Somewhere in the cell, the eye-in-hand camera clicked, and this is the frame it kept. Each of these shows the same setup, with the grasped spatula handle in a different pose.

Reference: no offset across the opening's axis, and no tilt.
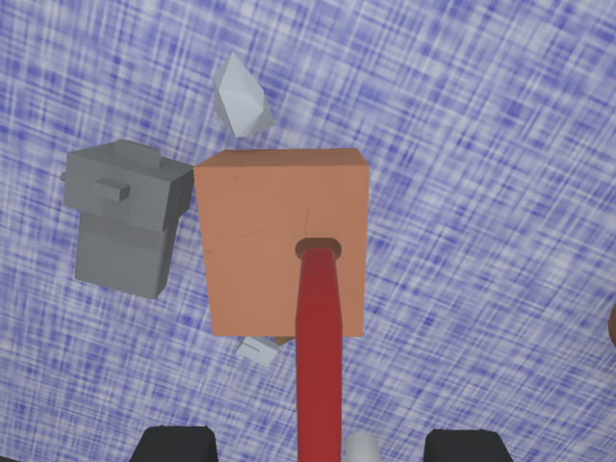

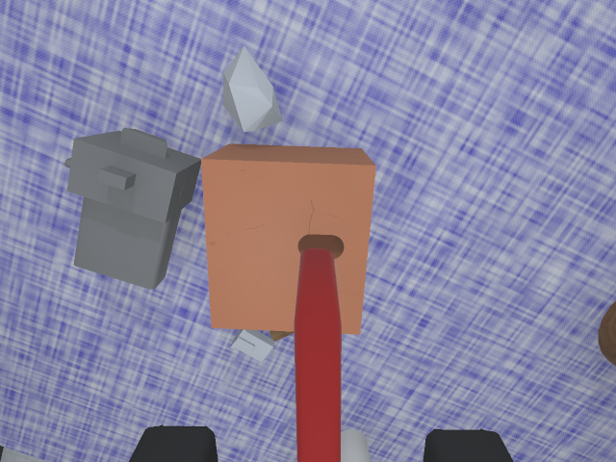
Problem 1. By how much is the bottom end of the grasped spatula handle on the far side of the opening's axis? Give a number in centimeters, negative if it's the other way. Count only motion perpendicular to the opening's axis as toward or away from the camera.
0.1

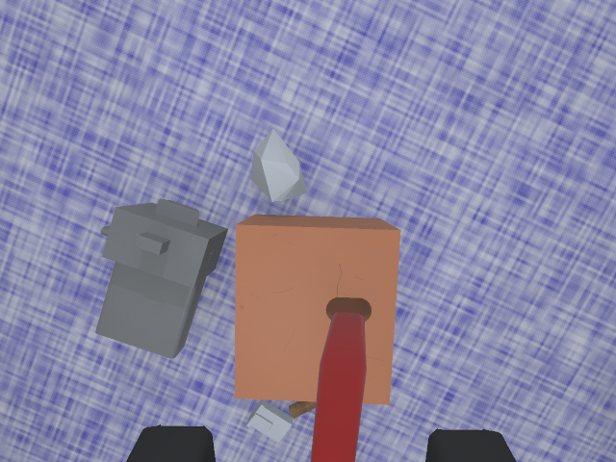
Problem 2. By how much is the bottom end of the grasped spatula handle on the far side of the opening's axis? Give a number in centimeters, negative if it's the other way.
0.2
